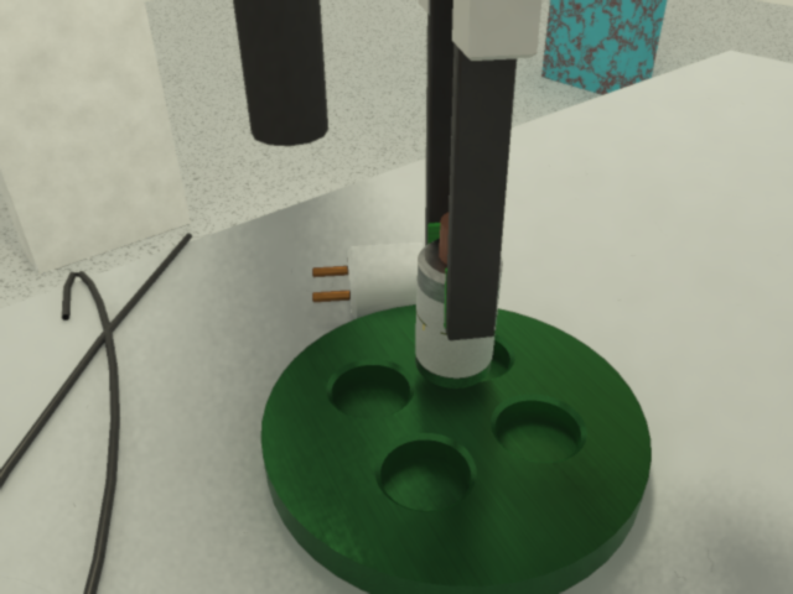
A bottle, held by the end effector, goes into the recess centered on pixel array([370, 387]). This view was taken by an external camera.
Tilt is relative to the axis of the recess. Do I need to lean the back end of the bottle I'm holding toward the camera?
No.

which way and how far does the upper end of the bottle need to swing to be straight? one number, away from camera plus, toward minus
+4°

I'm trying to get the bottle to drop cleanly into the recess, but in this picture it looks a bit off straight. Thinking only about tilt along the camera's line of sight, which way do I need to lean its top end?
Away from the camera

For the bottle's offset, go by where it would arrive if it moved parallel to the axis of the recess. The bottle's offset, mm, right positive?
28 mm

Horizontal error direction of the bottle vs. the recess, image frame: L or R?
R

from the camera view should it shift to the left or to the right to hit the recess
to the left

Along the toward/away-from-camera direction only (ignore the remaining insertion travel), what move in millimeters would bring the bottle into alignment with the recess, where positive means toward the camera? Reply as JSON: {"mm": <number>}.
{"mm": 6}

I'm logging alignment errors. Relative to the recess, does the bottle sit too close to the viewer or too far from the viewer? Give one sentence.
It sits too far from the viewer.
